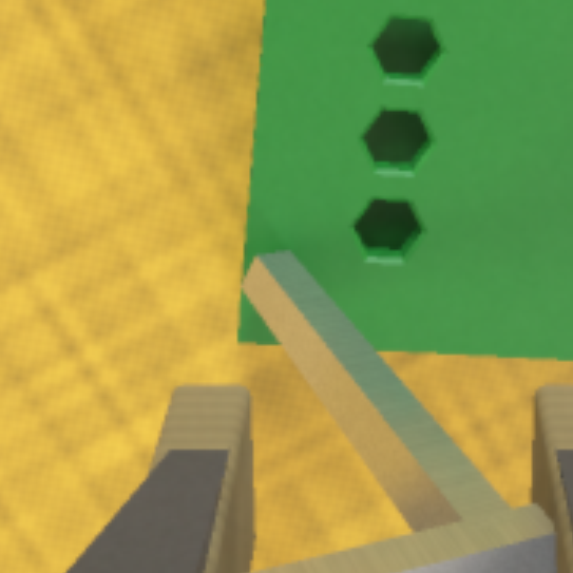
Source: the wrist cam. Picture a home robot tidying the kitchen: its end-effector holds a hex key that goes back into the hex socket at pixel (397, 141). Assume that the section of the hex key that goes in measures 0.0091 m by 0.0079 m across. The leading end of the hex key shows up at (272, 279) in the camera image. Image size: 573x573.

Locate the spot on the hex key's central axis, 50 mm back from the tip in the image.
(416, 464)

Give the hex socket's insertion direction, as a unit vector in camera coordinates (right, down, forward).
[-0.09, -0.20, 0.98]

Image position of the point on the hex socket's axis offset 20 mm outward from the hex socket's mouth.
(414, 192)

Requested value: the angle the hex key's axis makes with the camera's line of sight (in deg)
27.0°

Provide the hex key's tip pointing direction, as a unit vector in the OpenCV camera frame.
[-0.37, -0.17, 0.91]

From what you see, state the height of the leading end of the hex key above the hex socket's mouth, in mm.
2 mm

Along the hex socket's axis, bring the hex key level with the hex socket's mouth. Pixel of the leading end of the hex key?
(272, 272)

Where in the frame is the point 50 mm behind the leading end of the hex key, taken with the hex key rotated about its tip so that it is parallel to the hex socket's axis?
(272, 490)

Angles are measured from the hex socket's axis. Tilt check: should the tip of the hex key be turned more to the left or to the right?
right

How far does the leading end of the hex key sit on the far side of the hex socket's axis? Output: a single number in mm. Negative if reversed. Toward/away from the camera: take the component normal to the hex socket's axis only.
16

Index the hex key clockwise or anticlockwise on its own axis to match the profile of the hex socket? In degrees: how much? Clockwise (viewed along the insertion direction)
clockwise, 6.5°

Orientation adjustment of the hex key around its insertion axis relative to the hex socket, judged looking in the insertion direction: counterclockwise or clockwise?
clockwise
